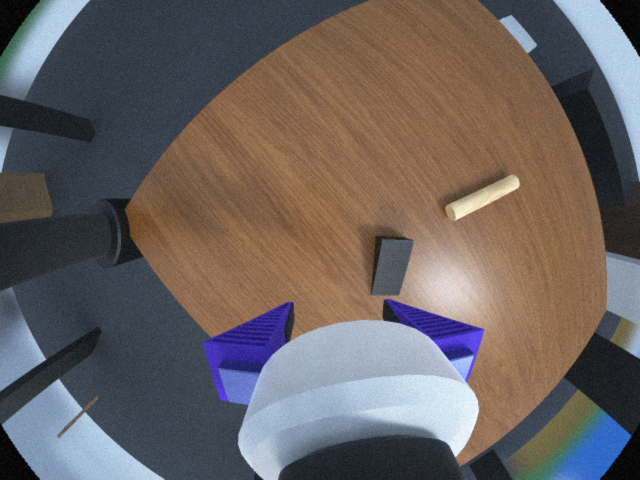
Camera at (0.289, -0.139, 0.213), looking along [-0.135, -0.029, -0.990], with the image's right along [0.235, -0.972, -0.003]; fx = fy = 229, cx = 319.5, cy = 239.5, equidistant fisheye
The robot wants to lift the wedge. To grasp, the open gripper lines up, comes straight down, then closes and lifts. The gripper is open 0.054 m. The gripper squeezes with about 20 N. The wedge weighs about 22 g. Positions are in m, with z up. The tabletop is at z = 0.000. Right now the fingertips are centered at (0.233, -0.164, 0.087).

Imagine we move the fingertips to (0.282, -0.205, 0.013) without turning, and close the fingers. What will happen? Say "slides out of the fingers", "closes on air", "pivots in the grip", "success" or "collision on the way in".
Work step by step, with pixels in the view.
Open fingertips: (361, 234) and (417, 233)
Their height above the table: 0.013 m
Way in: clear.
The fingers overlap it by 0.011 m from their tips.
Width at the pads: 0.029 m
Once gripped, the pads press on it head-on.
Weight: about 22 g
Center of mass: (390, 260), 0.022 m horizontally from the middle of where it's gripped
The pads can hold that.
Answer: success

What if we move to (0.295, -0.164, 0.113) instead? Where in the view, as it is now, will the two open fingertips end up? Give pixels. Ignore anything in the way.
(317, 209) and (431, 209)

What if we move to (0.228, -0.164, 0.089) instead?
(292, 319) and (381, 316)
